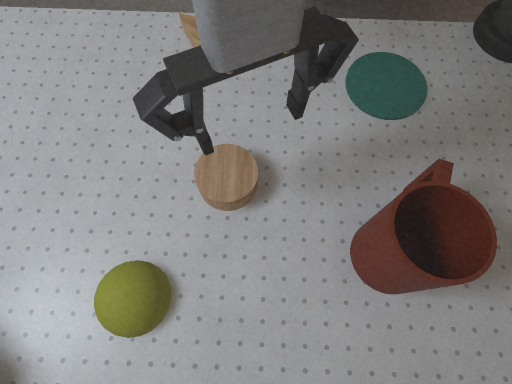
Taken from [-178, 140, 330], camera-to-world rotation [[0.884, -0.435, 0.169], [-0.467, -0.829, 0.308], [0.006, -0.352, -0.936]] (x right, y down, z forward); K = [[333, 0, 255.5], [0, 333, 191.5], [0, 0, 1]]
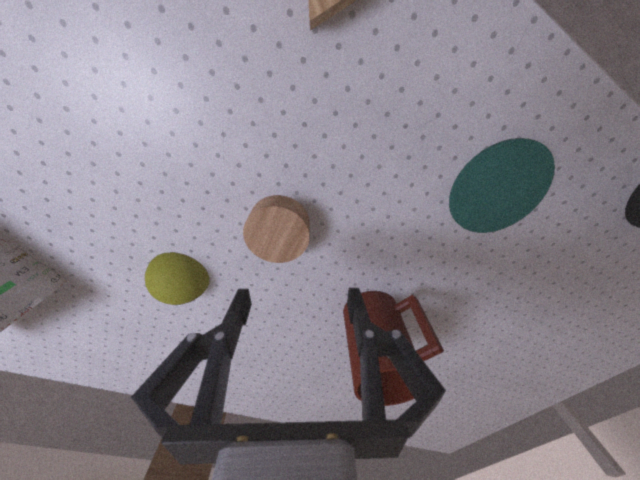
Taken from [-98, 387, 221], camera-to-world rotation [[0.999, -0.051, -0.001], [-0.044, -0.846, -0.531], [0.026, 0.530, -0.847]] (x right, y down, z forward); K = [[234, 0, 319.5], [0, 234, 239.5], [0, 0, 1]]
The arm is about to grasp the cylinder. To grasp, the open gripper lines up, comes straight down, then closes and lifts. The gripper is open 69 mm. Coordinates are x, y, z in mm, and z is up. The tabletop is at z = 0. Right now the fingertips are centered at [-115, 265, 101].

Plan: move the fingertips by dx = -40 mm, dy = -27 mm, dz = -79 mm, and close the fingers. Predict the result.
A finger catches its edge, and pushes it aside.

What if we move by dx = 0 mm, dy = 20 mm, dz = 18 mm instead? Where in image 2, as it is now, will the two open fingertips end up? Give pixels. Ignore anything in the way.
[236, 294] and [351, 293]

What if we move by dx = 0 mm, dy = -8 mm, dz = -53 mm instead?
[265, 260] and [340, 260]

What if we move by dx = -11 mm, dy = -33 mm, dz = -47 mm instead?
[257, 286] and [329, 285]

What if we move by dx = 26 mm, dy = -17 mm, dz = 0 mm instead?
[289, 310] and [381, 309]

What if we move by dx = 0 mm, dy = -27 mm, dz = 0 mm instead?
[257, 321] and [346, 320]

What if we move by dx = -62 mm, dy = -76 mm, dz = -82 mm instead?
[226, 294] and [285, 293]

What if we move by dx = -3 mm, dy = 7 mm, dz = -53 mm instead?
[259, 247] and [337, 246]

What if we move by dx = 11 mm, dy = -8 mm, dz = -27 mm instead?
[273, 278] and [356, 277]
